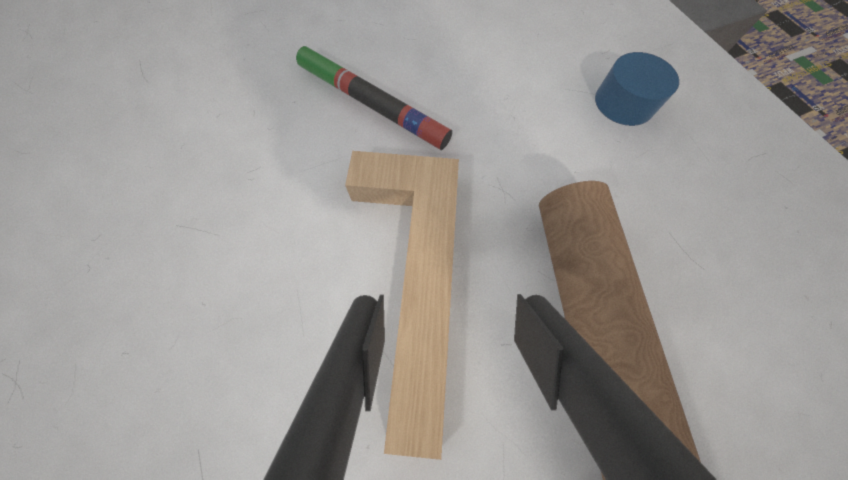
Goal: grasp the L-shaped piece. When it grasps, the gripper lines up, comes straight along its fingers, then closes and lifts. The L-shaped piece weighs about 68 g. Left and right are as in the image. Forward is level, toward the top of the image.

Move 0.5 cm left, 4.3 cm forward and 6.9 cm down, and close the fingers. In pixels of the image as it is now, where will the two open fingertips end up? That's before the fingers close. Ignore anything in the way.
(392, 260) and (467, 260)

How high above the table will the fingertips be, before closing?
1.2 cm

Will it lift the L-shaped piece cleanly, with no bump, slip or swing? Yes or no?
Yes
